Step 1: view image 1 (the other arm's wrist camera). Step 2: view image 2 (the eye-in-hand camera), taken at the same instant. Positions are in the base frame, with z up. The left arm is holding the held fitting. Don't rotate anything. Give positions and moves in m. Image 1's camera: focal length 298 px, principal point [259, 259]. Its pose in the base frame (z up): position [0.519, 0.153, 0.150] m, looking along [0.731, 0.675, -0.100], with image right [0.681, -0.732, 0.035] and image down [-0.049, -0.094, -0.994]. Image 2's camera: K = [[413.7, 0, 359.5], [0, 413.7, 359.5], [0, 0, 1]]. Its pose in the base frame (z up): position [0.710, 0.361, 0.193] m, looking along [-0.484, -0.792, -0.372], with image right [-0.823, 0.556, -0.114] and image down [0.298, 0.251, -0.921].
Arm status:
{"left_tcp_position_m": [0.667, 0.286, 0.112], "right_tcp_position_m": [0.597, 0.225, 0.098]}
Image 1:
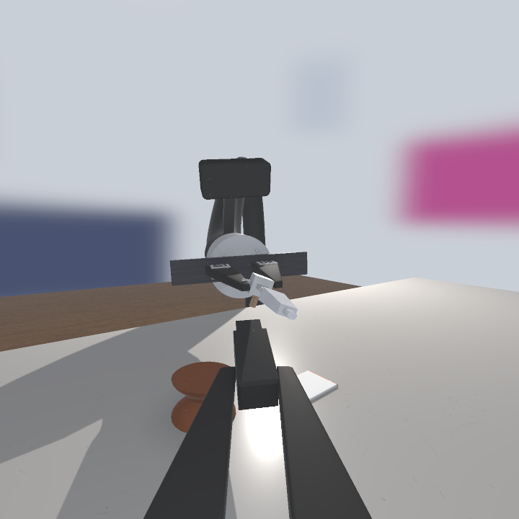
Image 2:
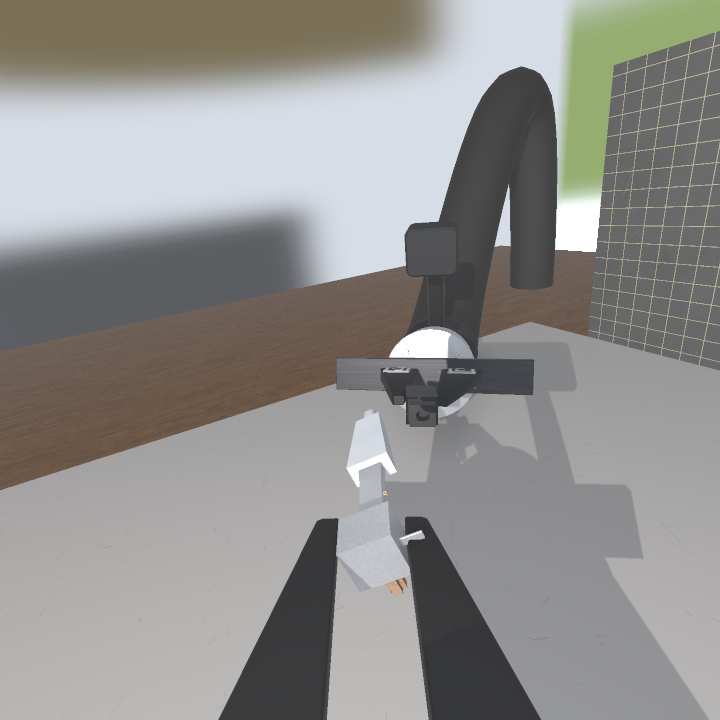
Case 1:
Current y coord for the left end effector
0.286 m
